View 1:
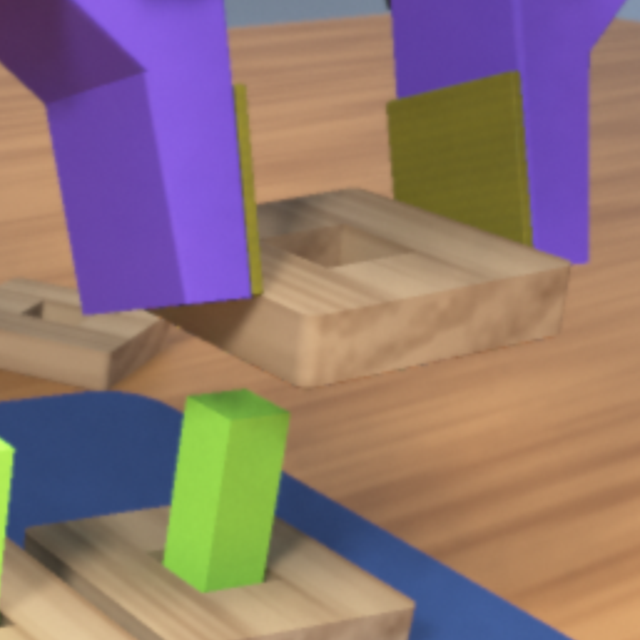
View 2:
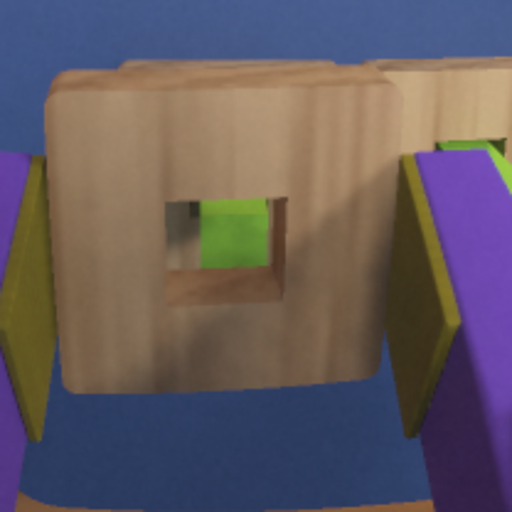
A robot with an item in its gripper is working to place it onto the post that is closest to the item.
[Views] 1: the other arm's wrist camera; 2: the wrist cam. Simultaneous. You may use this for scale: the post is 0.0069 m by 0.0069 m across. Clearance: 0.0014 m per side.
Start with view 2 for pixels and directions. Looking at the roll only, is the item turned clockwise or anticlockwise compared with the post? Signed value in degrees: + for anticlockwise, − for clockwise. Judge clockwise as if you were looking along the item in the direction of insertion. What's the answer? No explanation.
0.0
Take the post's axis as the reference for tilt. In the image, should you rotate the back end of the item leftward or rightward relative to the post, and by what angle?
Leftward, 4.6°
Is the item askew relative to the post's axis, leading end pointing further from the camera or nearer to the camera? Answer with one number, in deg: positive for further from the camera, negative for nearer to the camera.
-0.5
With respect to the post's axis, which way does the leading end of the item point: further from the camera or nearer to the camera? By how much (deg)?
Nearer, 0.5°
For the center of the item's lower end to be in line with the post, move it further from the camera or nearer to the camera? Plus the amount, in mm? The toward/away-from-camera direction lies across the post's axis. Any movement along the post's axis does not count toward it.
Further, 8.2 mm
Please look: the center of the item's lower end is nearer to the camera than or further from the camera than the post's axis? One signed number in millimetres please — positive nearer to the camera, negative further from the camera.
8.2
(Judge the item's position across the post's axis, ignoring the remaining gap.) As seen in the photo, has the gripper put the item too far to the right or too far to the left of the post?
It has put it too far to the left.
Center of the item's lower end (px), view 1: (328, 314)
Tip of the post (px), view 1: (238, 404)
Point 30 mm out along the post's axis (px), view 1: (286, 92)
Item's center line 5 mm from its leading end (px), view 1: (334, 261)
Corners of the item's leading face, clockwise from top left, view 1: (110, 295), (350, 250), (567, 335), (302, 393)
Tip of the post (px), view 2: (233, 244)
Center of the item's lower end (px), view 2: (218, 220)
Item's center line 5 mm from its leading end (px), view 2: (224, 245)
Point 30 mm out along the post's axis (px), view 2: (247, 422)
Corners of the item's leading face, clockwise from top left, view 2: (51, 69), (381, 63), (361, 340), (68, 353)
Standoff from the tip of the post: 11.4 mm
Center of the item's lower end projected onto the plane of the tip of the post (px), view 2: (216, 173)
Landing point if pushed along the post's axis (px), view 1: (308, 431)
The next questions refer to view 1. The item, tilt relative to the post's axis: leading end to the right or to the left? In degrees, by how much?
Right, 3.6°
